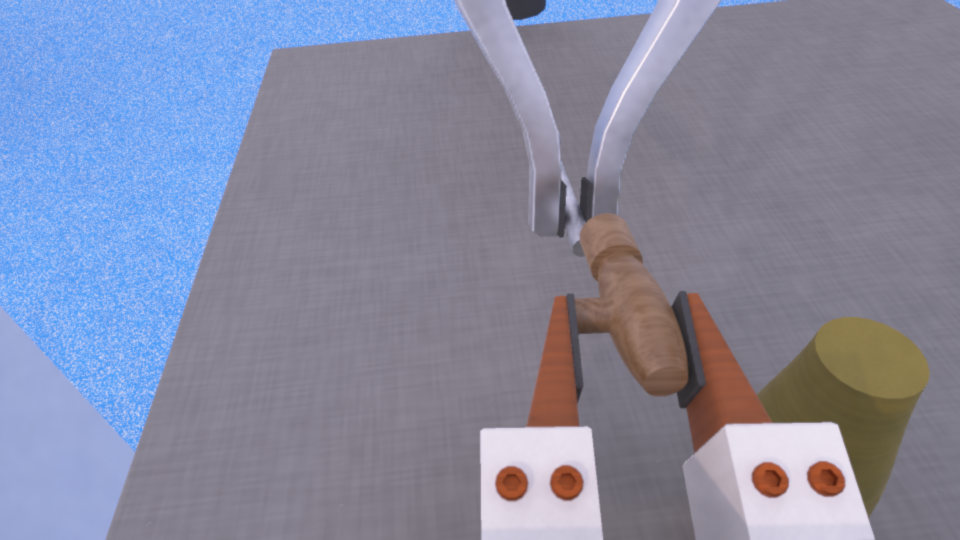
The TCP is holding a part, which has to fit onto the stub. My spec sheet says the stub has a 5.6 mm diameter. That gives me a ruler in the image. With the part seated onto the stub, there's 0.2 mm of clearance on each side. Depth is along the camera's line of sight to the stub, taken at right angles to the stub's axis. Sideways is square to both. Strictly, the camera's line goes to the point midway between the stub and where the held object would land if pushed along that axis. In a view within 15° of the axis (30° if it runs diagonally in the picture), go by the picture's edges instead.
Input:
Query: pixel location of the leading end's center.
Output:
[603, 233]
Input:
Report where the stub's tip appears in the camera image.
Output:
[583, 247]
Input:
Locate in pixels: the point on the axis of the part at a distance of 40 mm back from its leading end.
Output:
[656, 360]
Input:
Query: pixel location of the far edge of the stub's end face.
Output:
[586, 255]
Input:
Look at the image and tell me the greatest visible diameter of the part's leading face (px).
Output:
50 px
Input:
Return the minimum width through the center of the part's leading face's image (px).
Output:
38 px
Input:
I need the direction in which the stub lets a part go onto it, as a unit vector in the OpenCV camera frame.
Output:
[-0.08, -0.62, 0.78]
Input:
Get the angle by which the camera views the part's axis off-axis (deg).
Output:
38°
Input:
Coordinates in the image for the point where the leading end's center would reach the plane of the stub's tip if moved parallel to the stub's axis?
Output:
[596, 216]
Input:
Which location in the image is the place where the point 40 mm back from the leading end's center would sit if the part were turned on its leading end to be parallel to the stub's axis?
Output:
[656, 360]
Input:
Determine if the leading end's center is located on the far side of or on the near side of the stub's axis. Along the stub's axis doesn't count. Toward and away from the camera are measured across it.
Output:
near side
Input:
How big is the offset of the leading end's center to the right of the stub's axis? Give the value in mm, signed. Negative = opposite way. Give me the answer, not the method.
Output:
6
